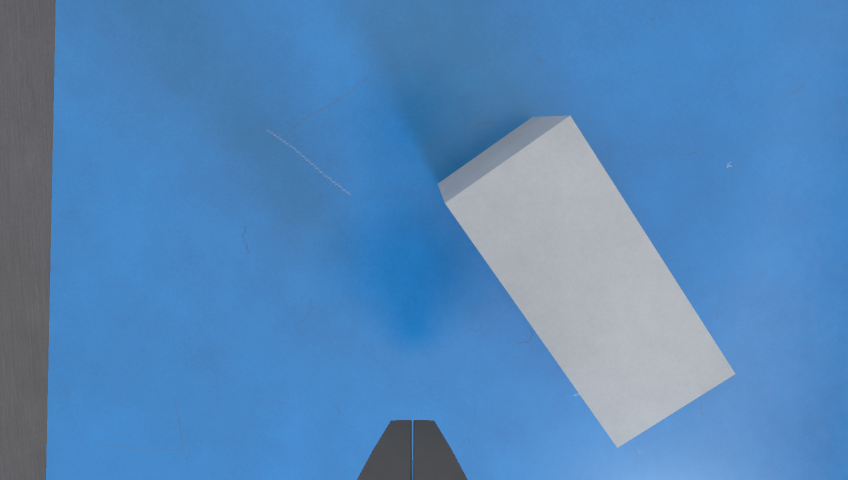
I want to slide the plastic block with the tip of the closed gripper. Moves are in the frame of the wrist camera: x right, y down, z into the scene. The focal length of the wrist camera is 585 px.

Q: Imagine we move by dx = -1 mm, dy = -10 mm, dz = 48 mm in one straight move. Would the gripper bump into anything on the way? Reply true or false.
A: true

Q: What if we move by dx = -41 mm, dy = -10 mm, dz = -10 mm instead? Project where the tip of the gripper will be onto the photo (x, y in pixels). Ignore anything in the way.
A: (258, 406)
